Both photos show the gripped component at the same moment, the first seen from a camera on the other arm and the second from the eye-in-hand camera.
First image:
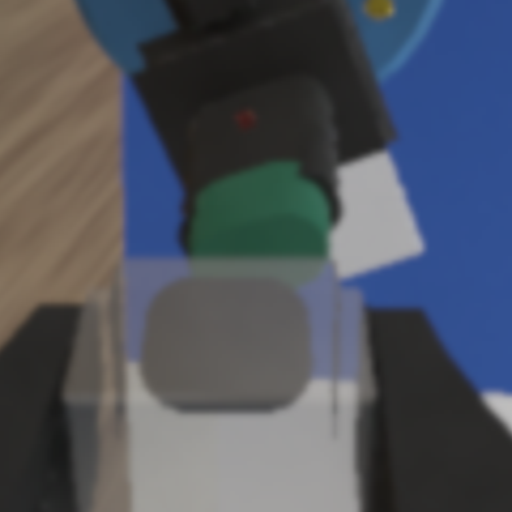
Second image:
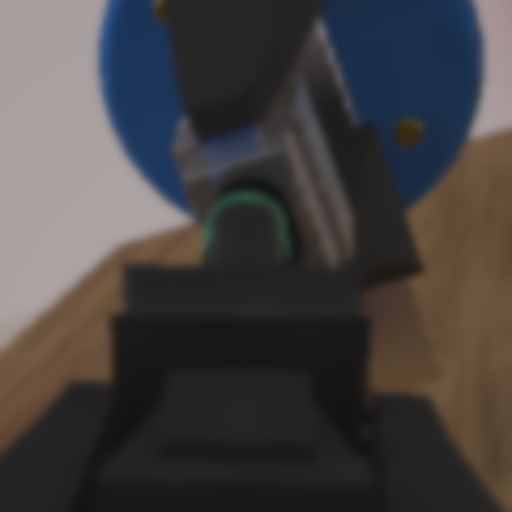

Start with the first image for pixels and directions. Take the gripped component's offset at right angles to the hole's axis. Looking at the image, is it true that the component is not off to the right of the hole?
No
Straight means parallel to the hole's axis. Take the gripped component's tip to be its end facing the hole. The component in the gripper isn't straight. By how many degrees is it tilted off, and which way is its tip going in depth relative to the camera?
3.3°, tip away from the camera
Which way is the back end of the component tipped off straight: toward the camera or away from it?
The back end is tipped toward the camera.
